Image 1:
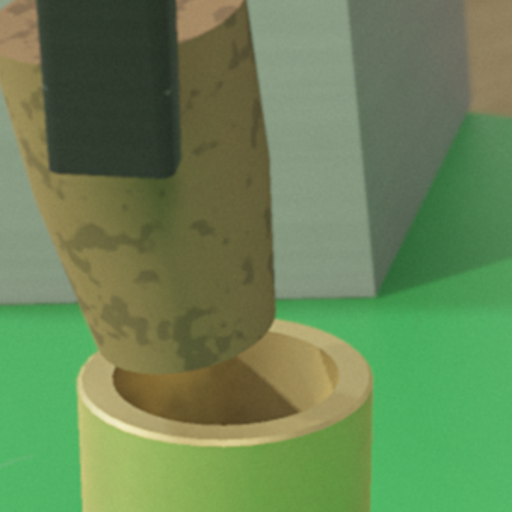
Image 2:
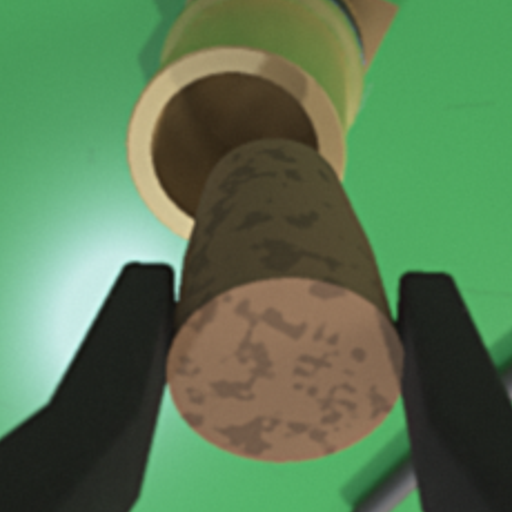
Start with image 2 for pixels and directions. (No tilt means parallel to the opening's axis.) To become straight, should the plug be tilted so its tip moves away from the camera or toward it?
It should be tilted so its tip moves away from the camera.
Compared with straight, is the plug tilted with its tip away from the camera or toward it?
It's tilted with its tip toward the camera.
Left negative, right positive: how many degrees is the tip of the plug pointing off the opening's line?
-9°
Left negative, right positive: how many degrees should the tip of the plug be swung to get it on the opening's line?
9°
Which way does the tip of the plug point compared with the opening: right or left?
Left
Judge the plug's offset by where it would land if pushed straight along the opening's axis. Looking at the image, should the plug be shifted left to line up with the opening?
Yes
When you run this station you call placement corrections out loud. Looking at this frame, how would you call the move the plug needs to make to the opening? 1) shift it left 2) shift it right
1
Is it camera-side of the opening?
No.
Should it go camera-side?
Yes.
